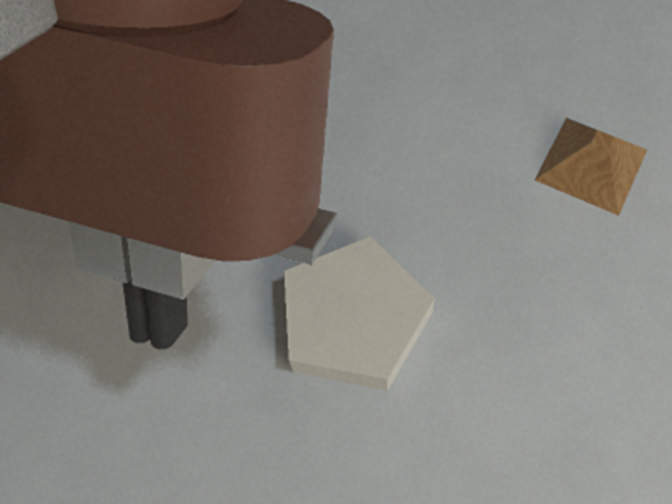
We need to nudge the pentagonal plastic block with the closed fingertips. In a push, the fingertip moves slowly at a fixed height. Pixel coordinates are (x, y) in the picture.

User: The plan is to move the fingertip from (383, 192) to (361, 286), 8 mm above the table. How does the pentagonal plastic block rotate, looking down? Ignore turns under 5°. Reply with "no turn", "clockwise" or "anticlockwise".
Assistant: no turn
